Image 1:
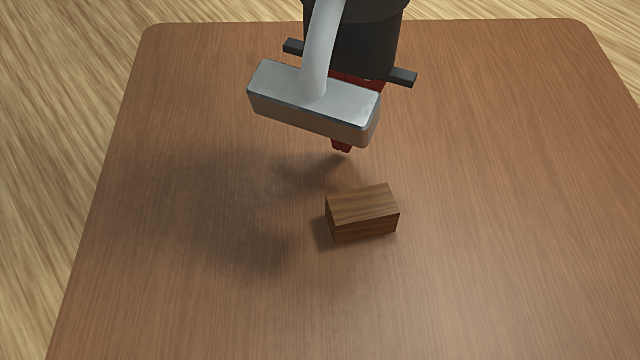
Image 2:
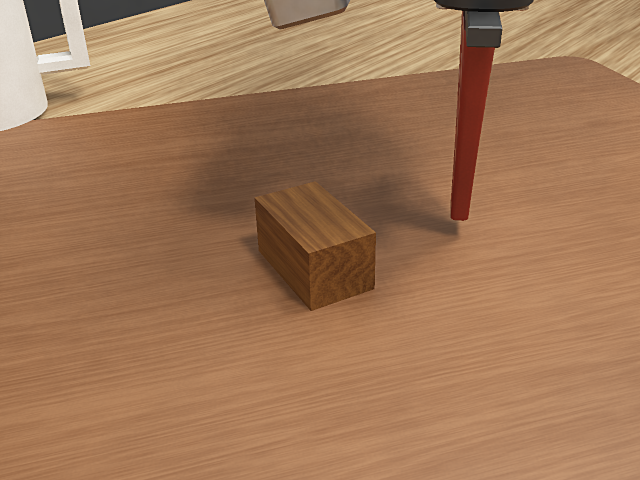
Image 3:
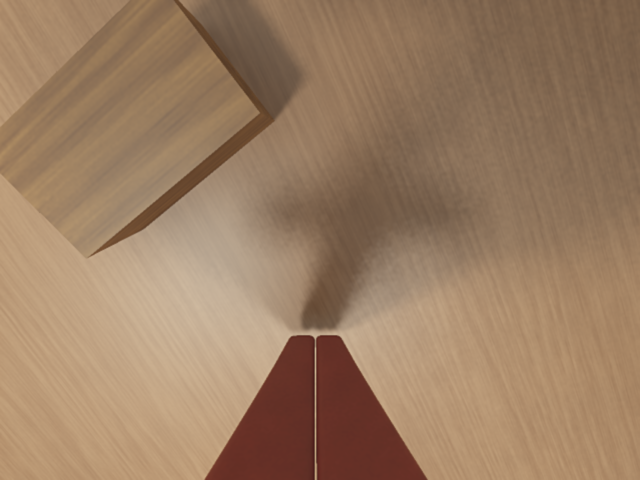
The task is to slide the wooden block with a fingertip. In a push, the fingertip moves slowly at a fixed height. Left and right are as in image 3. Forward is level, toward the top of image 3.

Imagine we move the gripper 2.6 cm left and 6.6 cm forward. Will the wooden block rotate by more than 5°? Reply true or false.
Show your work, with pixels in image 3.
The push goes from (315, 344) to (188, 64).
In image 3, it goes mostly up.
The center of mass is at (148, 133). Projected to the push's height, it's at (156, 133).
The push's line passes right of the center of mass.
Pushing up, right of the center of mass, turns it counterclockwise.
Answer: true
